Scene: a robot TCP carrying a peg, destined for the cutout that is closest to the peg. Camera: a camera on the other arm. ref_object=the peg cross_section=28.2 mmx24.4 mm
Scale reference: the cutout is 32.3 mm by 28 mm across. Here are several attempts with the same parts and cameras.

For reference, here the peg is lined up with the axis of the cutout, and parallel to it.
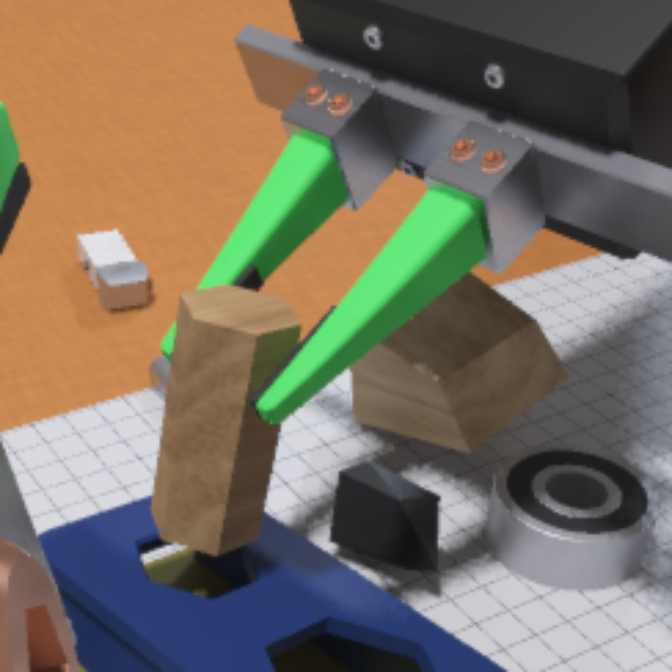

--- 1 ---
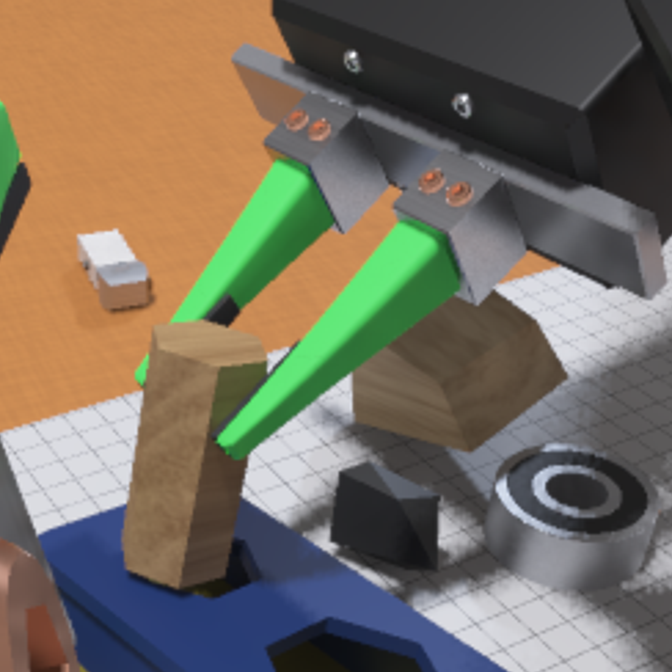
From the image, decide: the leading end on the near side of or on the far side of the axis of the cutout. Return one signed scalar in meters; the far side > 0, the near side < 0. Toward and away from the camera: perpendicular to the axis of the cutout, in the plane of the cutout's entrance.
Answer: -0.0055
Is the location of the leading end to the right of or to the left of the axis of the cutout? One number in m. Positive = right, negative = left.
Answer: -0.0063
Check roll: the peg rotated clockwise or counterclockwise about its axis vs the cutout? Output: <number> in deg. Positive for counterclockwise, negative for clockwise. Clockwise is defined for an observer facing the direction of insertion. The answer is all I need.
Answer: -6
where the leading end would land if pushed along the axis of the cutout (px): (171, 567)

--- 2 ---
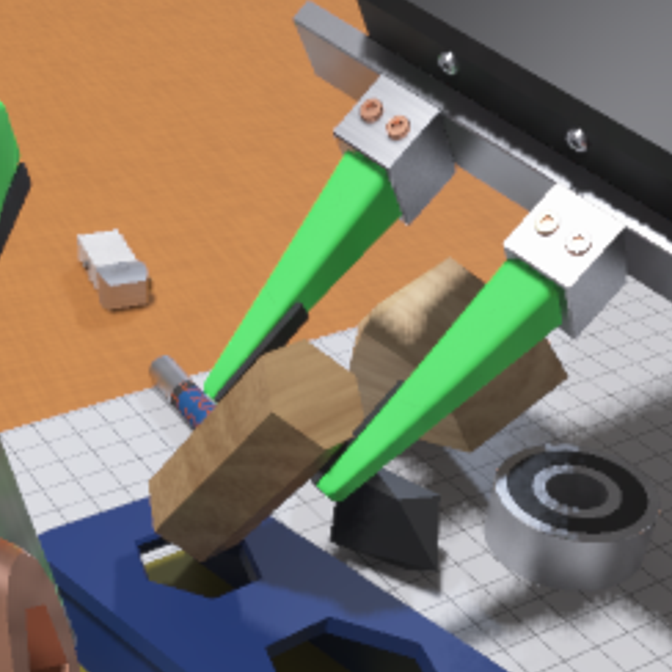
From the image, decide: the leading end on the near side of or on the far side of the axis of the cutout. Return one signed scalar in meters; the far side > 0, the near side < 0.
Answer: 0.0072
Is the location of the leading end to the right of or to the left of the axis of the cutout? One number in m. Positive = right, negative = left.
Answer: -0.0029
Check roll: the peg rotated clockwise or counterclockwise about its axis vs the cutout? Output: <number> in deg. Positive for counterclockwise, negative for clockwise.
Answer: 4
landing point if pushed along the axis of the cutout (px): (189, 542)

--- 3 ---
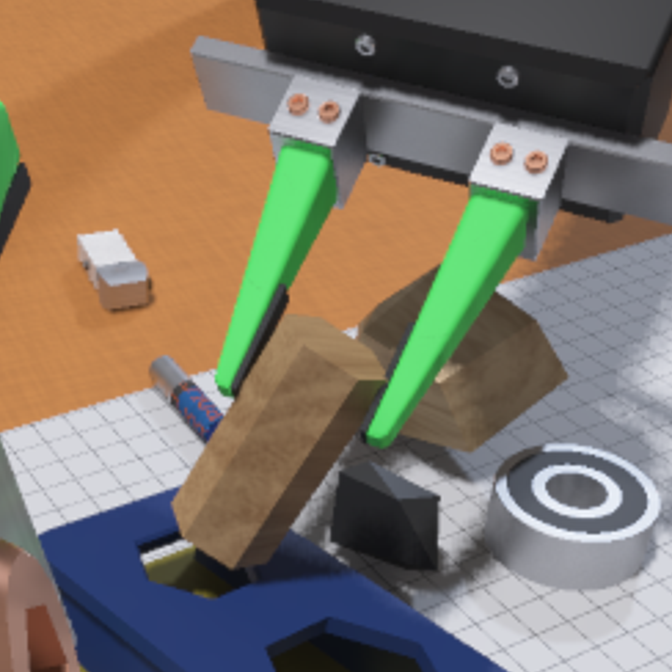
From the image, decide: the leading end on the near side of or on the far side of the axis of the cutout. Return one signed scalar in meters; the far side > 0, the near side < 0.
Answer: 0.0019
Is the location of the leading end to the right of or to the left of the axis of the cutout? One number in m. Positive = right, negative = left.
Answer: 0.0041
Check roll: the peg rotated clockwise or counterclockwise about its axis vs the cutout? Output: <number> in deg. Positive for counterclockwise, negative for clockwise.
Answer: 1
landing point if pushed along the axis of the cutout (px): (214, 558)

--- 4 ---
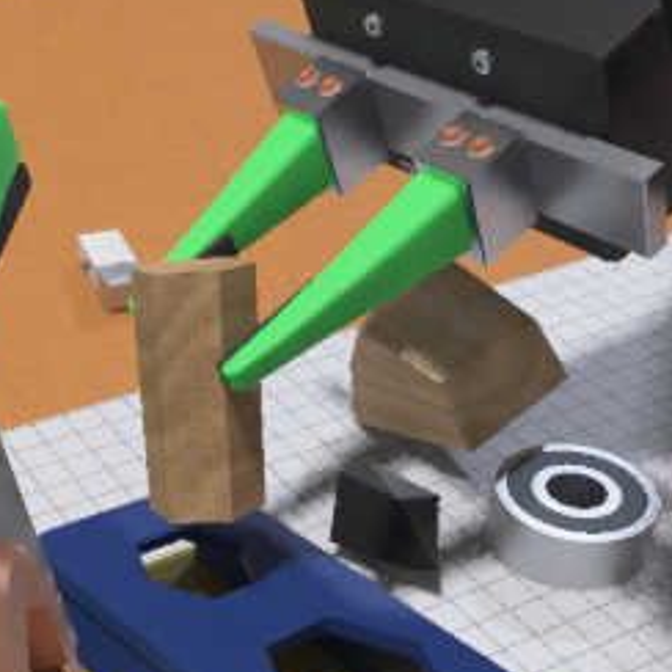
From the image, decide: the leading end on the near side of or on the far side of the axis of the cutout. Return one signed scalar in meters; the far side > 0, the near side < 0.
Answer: -0.0041
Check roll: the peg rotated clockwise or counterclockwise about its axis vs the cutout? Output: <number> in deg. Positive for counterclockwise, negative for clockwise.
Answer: 10
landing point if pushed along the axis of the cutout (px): (196, 568)

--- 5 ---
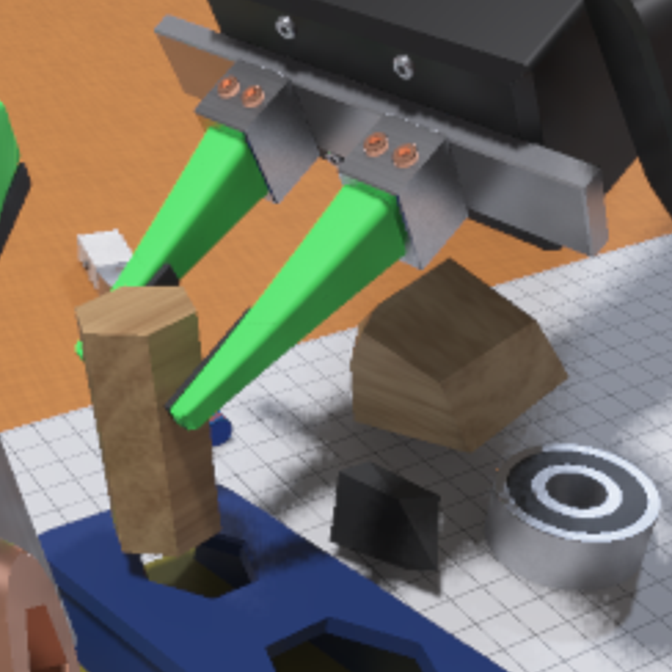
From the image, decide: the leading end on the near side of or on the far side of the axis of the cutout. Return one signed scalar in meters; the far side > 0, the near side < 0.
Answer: -0.0043
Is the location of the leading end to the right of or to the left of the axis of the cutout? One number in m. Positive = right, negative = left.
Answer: -0.0091
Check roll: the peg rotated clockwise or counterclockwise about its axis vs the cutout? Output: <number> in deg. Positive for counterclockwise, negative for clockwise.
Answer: 0
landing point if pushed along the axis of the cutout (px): (160, 563)

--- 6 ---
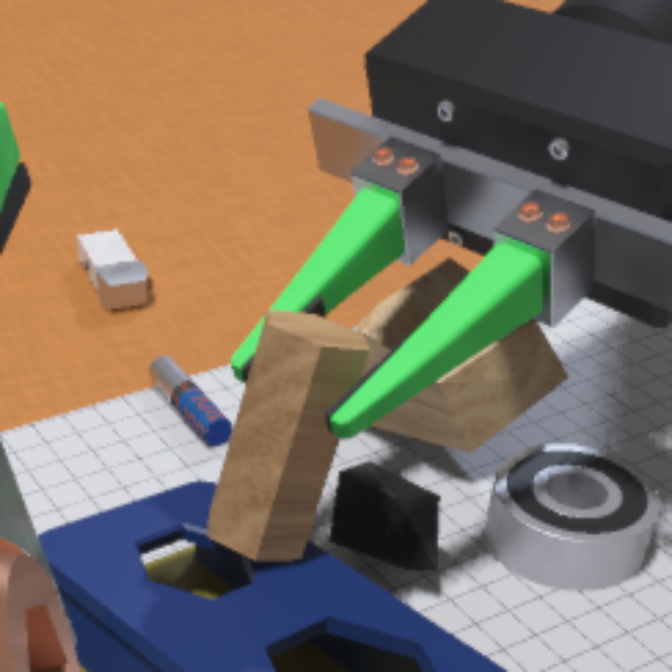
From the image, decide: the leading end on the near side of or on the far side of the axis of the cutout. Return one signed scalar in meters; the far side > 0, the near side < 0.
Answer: 0.0121
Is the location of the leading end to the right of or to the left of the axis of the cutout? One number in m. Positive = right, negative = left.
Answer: 0.0130
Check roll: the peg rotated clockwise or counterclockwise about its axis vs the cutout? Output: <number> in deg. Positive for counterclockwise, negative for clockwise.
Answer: -15
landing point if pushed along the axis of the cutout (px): (252, 544)

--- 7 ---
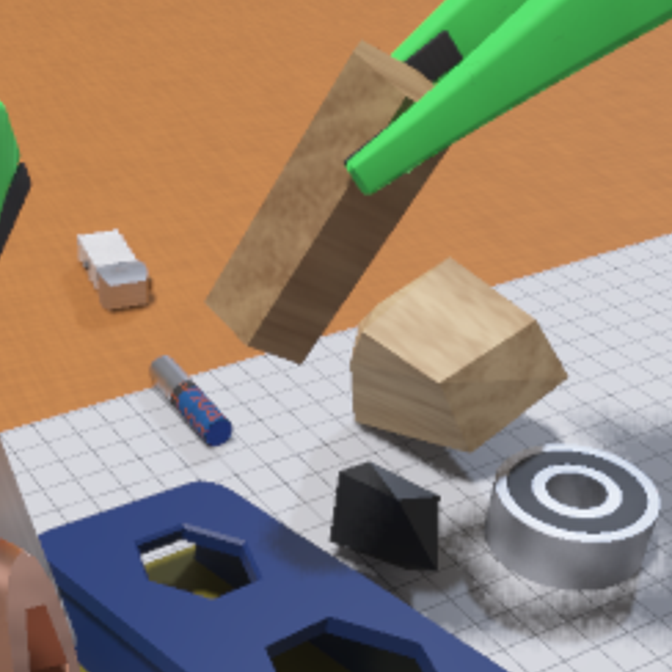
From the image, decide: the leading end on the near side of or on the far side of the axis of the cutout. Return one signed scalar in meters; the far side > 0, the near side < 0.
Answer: -0.0062
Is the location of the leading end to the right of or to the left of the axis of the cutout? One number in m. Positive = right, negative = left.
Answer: 0.0044
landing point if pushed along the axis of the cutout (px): (212, 576)
